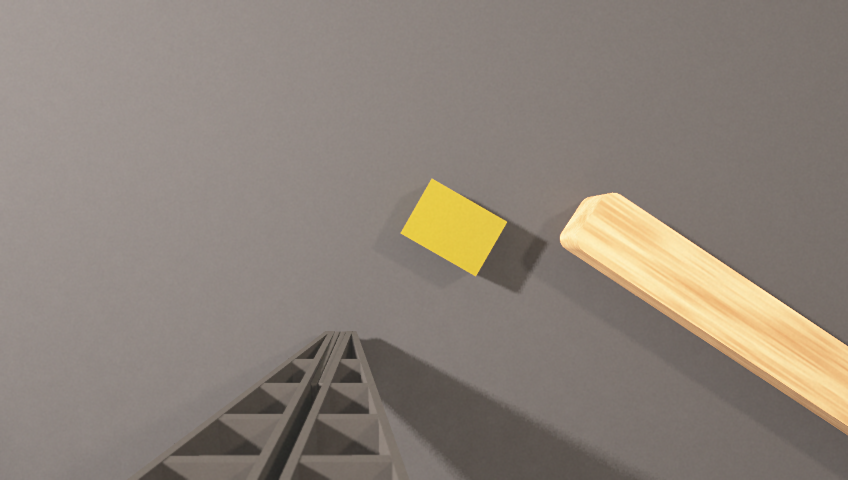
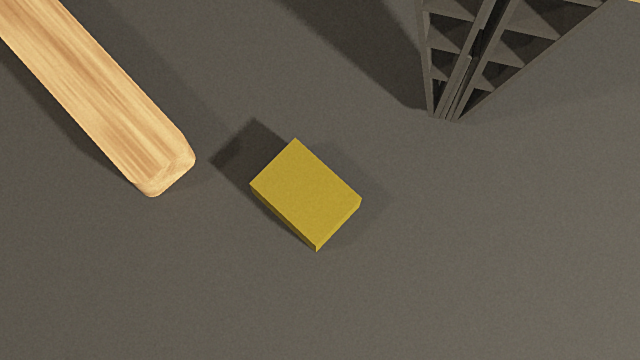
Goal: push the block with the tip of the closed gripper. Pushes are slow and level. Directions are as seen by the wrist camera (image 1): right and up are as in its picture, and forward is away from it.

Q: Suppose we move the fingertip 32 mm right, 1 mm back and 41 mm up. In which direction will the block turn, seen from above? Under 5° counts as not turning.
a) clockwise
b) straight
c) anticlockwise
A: a
